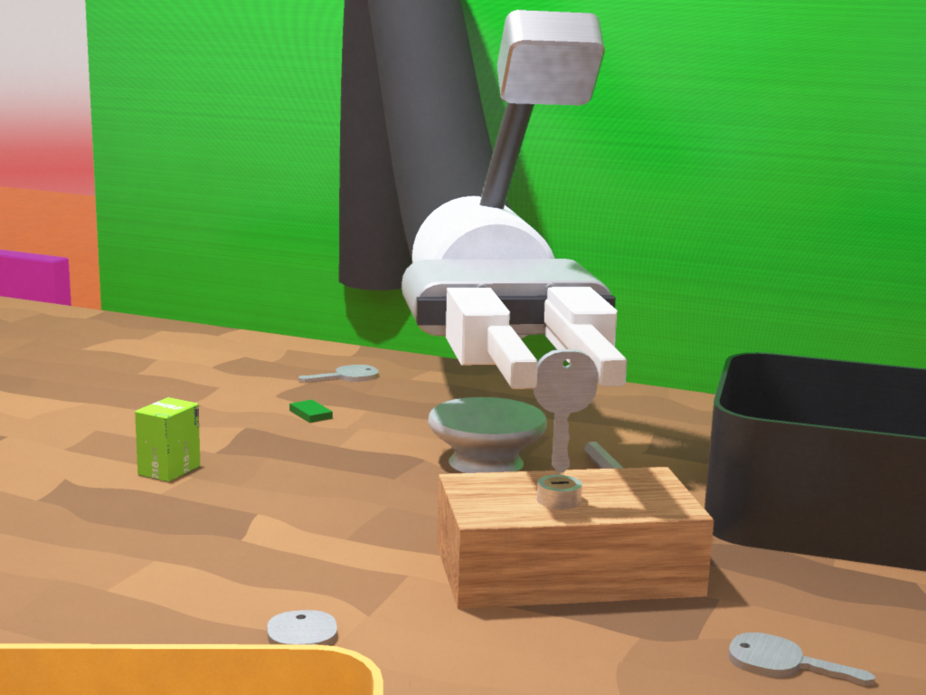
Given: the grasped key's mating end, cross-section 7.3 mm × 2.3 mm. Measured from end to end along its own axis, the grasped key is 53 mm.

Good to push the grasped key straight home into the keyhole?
Yes. It's lined up and straight, so push it straight in.
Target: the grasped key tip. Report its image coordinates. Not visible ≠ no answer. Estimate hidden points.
(560, 472)
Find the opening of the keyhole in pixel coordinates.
(560, 482)
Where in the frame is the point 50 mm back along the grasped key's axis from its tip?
(566, 357)
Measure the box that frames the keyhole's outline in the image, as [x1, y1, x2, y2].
[550, 481, 569, 484]
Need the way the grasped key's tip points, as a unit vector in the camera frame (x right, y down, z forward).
[-0.03, 0.96, 0.27]
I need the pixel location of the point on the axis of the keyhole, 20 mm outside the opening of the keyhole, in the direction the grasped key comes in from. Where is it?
(562, 437)
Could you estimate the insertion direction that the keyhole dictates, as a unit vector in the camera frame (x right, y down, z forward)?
[-0.03, 0.96, 0.27]
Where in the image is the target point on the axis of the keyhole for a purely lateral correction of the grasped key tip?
(560, 472)
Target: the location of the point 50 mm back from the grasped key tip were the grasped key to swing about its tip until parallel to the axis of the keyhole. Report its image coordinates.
(566, 357)
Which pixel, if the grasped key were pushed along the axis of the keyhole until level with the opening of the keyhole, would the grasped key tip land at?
(559, 482)
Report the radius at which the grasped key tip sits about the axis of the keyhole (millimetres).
0.1 mm
